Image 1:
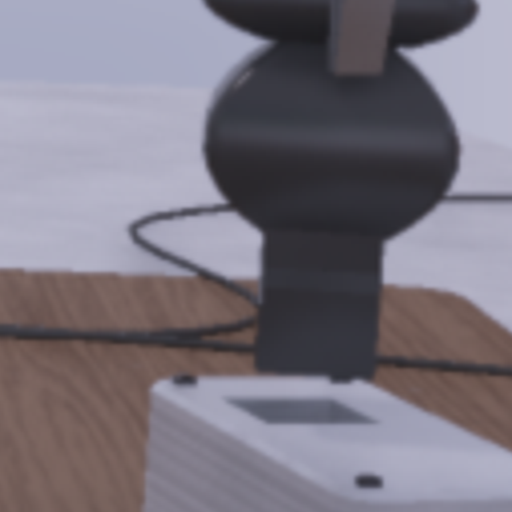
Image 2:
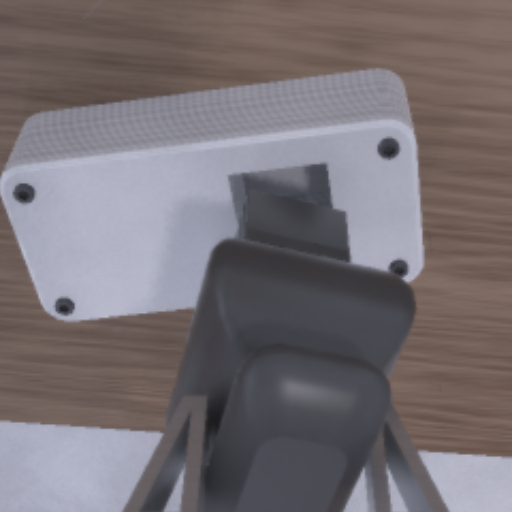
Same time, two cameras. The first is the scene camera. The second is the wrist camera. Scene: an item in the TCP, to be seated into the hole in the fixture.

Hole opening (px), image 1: (300, 410)
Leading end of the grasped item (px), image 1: (313, 366)
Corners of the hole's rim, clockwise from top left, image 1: (221, 398), (330, 397), (381, 423), (269, 425)
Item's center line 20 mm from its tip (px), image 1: (321, 246)
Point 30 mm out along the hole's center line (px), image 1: (312, 230)
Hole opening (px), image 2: (284, 211)
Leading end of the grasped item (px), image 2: (284, 238)
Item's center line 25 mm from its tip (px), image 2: (284, 317)
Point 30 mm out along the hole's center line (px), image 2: (283, 301)
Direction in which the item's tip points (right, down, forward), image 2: [0.00, -0.63, 0.78]
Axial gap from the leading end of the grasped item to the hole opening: 7.3 mm
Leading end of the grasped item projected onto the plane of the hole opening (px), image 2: (284, 218)
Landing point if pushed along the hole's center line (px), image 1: (310, 410)
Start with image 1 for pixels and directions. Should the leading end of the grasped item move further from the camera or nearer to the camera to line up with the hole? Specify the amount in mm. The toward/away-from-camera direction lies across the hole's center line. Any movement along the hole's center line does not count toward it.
0.7 mm nearer
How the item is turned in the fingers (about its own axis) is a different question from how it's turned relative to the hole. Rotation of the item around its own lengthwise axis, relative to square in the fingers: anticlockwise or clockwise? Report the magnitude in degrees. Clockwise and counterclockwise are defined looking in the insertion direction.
15.0 degrees clockwise
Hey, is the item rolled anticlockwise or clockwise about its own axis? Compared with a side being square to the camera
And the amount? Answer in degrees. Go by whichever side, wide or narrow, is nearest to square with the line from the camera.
2.0 degrees anticlockwise
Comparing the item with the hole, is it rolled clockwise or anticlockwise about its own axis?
Clockwise
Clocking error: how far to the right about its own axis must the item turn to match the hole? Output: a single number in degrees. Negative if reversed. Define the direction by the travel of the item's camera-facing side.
+23.0
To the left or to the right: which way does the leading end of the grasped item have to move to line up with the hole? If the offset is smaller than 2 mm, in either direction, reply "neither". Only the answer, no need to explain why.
neither
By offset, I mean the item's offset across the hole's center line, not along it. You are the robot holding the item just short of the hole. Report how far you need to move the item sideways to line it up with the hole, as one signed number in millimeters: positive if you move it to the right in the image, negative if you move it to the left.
-1.6 mm
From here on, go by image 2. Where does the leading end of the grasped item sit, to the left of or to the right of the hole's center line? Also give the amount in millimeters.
0.2 mm right
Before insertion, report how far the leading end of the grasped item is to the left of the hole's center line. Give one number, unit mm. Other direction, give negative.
-0.2
